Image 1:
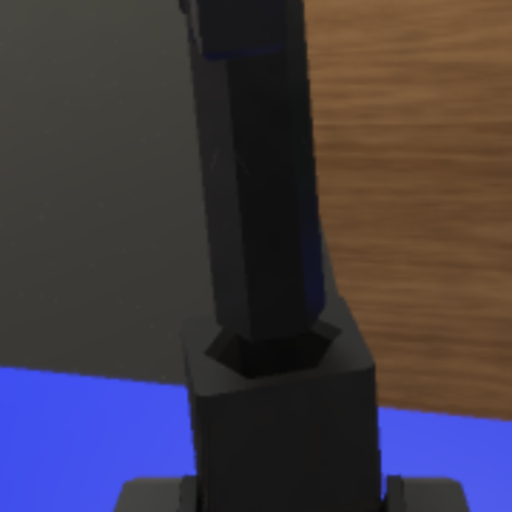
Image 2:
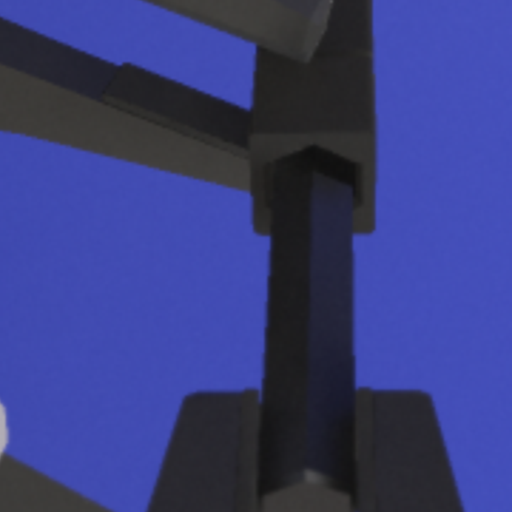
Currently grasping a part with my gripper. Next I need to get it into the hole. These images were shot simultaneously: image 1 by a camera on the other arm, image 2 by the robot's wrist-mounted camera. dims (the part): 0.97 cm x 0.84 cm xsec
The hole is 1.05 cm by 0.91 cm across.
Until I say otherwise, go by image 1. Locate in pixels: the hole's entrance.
(273, 342)
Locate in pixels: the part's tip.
(272, 320)
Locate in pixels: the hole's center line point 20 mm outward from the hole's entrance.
(255, 128)
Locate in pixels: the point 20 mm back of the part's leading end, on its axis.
(253, 104)
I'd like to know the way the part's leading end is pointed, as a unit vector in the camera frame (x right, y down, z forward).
[0.07, 0.96, 0.27]
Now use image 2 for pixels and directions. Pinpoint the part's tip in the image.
(313, 199)
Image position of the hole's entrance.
(313, 185)
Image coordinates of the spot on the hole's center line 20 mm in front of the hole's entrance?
(310, 335)
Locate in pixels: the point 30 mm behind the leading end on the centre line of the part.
(308, 447)
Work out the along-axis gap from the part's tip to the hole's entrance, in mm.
2.1 mm
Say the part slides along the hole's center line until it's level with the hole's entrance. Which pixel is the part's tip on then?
(313, 185)
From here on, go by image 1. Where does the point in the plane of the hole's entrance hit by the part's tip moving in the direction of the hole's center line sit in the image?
(273, 342)
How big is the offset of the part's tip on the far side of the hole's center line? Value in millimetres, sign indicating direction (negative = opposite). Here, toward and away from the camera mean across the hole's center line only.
0.0
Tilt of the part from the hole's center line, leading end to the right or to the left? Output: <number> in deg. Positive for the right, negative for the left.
0
